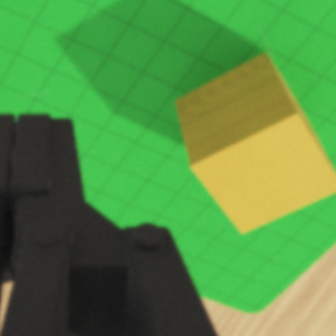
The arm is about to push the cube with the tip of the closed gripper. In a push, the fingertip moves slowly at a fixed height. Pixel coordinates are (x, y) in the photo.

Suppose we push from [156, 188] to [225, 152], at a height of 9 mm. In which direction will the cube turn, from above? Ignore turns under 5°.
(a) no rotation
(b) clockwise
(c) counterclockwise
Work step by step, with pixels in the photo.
In the photo, it goes mostly right.
The center of mass is at [254, 142]. Projected to the push's height, it's at [246, 120].
The push's line passes below the center of mass.
Pushing right, below the center of mass, turns it counterclockwise.
Answer: c
